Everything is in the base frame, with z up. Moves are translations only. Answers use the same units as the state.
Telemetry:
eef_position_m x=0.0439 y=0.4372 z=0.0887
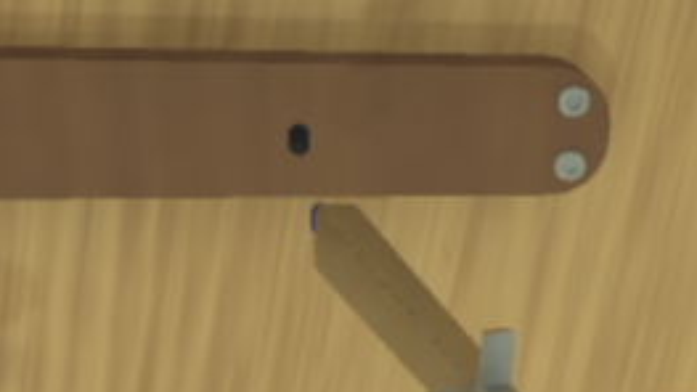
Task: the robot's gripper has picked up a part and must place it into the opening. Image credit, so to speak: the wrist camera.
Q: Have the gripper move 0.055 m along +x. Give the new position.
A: x=0.0989 y=0.4372 z=0.0887
